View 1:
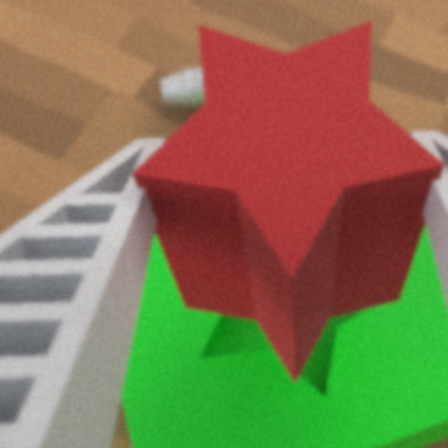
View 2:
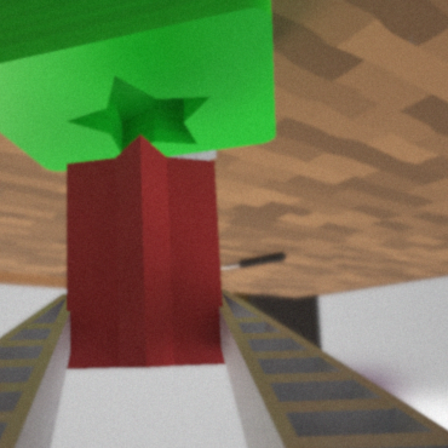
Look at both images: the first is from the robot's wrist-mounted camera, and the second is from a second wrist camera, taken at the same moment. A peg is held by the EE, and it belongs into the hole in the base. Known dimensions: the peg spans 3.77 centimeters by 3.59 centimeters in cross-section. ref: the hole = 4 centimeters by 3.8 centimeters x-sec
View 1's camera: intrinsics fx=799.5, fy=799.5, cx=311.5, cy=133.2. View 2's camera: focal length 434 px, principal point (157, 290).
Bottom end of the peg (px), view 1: (292, 271)
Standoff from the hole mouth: 15 mm

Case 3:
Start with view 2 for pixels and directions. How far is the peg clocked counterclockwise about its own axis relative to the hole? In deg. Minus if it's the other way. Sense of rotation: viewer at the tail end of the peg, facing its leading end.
-17.4

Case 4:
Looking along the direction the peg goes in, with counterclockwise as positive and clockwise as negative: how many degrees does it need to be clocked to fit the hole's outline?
17.4°
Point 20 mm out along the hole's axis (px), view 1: (290, 255)

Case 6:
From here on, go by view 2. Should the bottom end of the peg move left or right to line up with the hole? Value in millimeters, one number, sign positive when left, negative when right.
0
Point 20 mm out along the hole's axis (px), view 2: (142, 191)
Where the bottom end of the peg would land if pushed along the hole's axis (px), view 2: (141, 120)
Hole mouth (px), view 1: (289, 293)

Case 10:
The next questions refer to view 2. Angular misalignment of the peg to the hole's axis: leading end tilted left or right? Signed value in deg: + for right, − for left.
-1.2

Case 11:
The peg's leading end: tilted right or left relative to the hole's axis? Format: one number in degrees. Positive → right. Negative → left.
-1.2
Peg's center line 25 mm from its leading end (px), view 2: (143, 263)

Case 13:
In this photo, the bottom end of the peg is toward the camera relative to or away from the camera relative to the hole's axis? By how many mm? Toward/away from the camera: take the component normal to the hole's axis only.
Toward, 1 mm

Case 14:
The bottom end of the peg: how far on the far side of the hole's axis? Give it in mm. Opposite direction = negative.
-1
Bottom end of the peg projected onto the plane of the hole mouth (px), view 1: (291, 298)
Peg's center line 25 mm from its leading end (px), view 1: (290, 213)
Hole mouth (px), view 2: (142, 122)
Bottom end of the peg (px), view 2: (141, 172)
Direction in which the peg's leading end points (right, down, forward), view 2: [-0.03, -0.99, 0.16]

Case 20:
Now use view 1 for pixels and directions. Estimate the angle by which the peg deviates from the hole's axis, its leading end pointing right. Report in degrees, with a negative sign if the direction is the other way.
1.2

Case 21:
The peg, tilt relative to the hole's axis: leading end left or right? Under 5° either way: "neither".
neither
